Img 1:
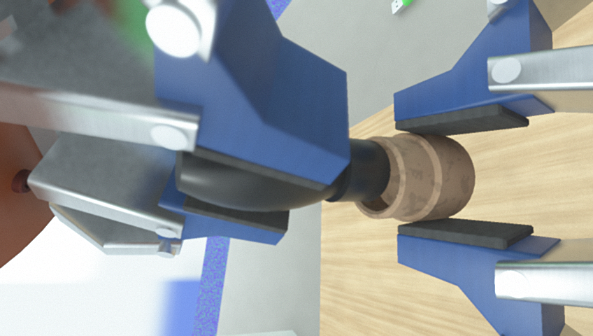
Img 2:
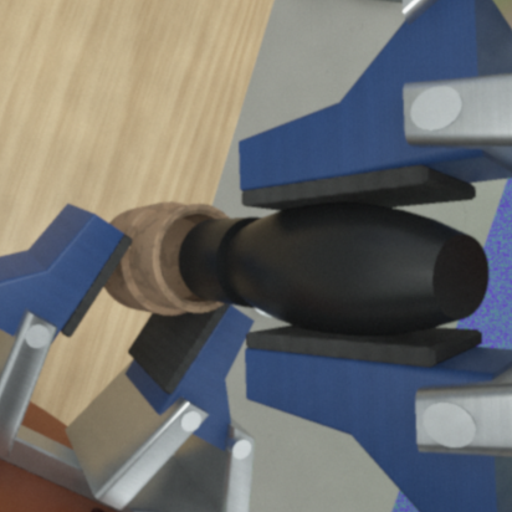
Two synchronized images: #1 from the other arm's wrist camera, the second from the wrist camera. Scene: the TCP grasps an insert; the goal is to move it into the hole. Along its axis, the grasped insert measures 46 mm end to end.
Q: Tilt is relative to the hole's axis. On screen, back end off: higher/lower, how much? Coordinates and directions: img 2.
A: Lower, 3°
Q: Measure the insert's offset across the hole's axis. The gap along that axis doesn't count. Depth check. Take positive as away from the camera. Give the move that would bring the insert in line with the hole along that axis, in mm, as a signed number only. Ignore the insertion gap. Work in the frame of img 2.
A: -1.8
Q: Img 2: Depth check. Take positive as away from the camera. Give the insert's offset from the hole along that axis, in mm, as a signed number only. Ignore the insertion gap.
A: +1.8
